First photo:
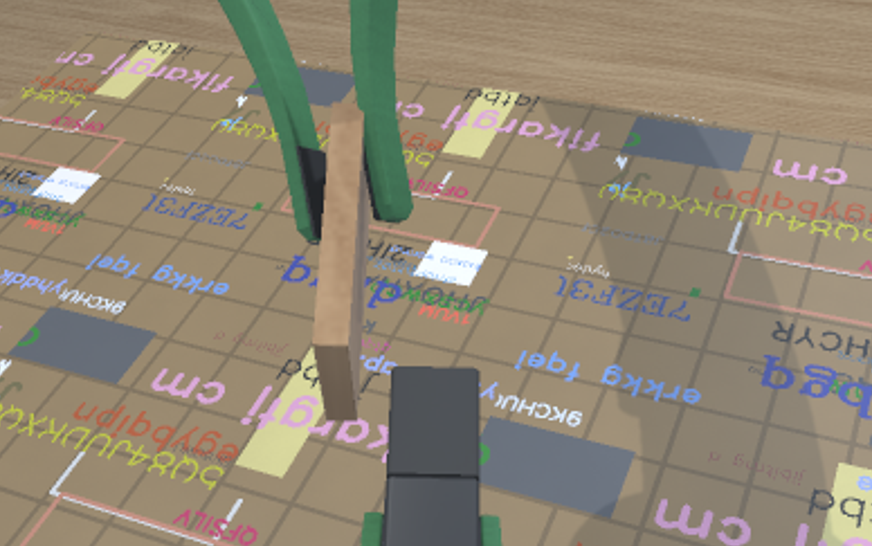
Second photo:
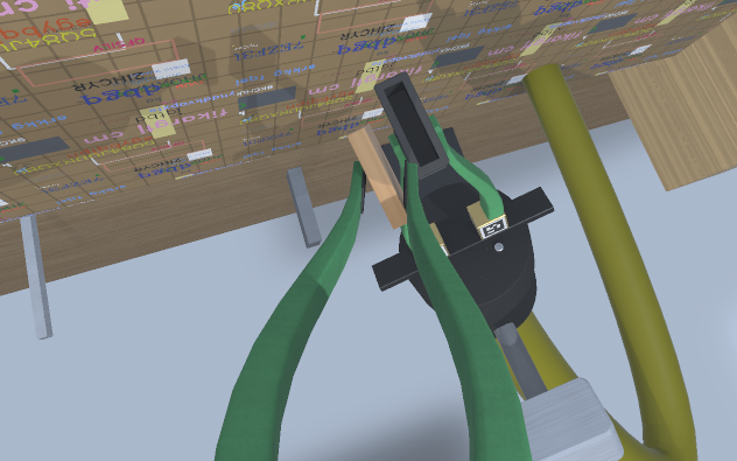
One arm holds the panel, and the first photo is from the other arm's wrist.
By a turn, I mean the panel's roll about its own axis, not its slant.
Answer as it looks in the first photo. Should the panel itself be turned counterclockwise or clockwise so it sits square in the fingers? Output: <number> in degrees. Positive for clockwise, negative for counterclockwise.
-29
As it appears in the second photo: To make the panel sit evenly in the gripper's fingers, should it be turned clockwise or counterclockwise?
clockwise
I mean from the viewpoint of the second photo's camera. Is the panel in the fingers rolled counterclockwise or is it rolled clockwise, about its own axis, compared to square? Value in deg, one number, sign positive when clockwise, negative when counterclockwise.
-29
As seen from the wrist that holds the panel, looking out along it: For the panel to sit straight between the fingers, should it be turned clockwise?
yes
